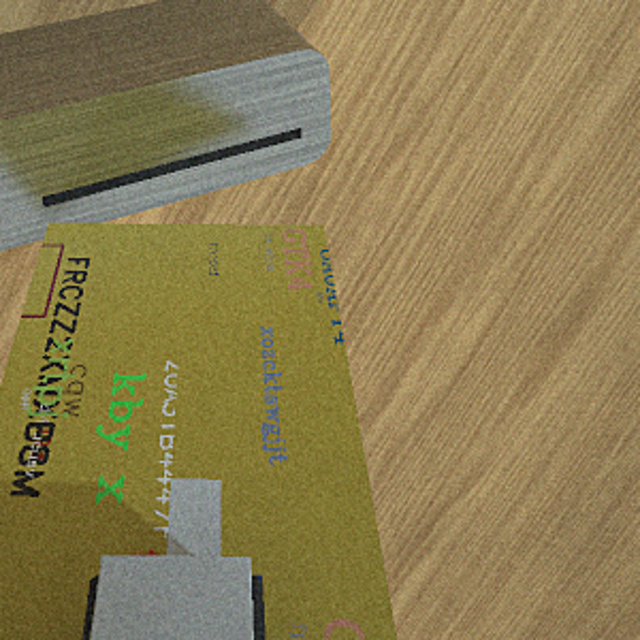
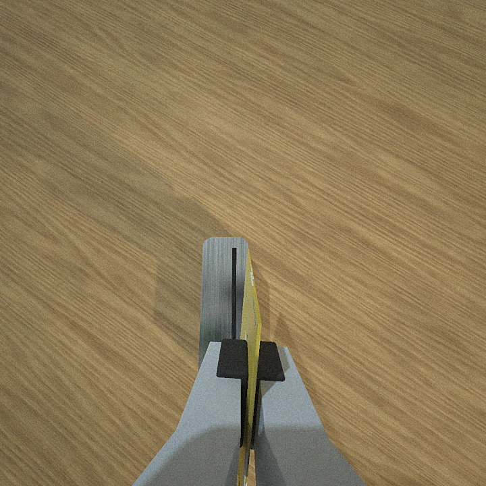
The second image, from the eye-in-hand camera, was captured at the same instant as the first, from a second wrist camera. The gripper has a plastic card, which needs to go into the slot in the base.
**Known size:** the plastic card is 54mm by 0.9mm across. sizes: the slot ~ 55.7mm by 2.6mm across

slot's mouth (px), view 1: (178, 165)
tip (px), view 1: (186, 225)
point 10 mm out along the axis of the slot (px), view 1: (192, 194)
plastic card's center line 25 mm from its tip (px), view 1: (179, 332)
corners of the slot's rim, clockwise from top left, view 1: (41, 196), (301, 127), (302, 137), (43, 207)
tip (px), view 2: (244, 297)
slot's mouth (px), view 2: (234, 293)
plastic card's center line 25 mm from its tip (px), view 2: (244, 316)
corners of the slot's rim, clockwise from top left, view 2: (232, 247), (236, 247), (236, 342), (231, 342)
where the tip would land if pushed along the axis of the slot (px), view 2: (244, 296)
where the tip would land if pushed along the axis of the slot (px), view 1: (172, 193)

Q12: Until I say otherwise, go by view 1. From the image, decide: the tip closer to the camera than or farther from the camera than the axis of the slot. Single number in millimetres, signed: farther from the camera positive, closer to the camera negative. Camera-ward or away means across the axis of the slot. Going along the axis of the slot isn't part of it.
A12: 5.7

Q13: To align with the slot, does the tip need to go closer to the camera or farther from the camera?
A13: closer

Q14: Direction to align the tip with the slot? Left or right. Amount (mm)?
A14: 3.6 mm right

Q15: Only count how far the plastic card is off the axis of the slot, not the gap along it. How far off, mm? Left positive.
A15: 3.6 mm

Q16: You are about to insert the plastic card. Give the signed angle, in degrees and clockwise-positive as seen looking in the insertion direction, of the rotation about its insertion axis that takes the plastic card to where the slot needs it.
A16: -5°

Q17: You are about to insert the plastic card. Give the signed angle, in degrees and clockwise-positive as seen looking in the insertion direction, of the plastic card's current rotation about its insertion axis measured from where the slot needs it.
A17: +5°

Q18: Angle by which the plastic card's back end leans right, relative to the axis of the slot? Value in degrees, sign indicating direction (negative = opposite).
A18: -19
